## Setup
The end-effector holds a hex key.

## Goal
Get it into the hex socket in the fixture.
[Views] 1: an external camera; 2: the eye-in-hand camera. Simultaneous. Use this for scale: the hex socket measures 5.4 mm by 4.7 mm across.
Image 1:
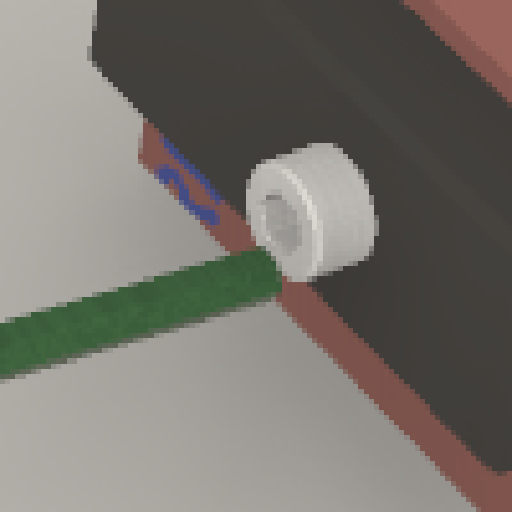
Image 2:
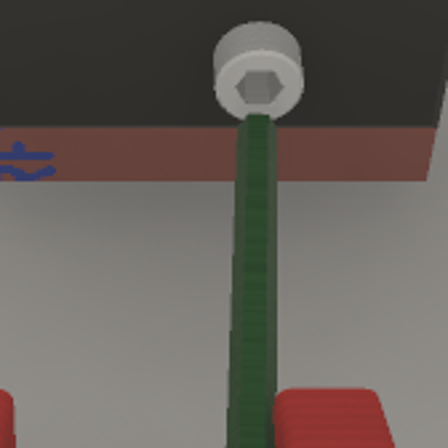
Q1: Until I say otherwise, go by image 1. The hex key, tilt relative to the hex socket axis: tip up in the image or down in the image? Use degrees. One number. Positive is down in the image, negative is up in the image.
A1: 3.1

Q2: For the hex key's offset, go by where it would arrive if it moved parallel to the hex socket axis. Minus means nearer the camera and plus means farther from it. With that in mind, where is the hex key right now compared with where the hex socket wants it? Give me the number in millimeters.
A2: +4 mm

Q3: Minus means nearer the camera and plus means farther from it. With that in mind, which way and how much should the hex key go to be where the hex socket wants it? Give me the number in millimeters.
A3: -4 mm

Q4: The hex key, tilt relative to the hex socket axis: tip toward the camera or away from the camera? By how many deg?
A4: 2.3° toward

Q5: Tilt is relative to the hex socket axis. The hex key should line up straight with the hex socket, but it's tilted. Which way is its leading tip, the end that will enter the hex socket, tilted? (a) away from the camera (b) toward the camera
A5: b
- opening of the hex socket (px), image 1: [280, 223]
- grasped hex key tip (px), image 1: [269, 272]
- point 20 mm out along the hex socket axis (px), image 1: [71, 298]
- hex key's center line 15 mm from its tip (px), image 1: [107, 320]
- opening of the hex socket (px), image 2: [259, 88]
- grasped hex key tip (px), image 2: [257, 126]
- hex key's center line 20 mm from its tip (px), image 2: [255, 247]
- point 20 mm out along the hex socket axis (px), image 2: [270, 210]
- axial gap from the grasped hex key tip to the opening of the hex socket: 0 mm
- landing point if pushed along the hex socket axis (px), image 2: [257, 125]
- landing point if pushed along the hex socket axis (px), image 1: [271, 272]

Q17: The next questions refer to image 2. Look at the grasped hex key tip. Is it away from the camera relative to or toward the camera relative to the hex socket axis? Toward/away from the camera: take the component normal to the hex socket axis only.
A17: away

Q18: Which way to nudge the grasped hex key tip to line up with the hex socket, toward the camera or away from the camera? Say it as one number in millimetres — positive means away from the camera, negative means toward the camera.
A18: -5
